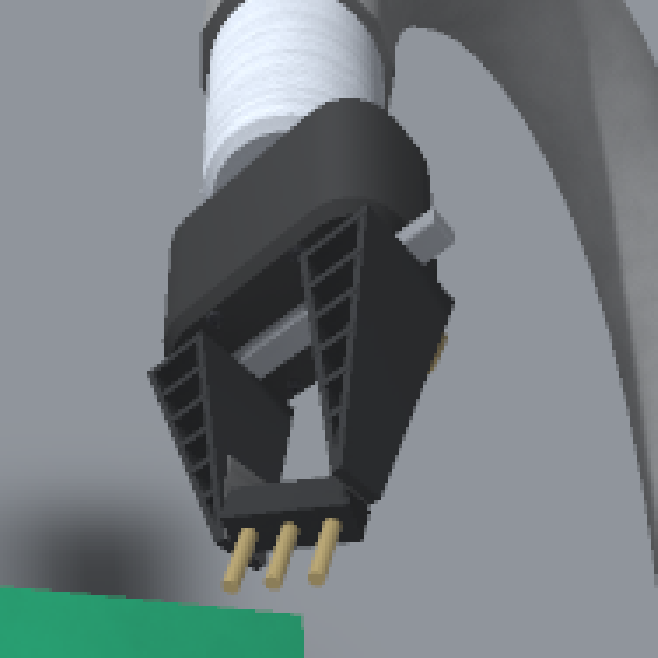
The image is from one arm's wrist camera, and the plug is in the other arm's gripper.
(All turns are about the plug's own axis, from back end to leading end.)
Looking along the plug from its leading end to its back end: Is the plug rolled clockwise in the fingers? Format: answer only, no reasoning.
yes
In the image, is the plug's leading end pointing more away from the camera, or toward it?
toward
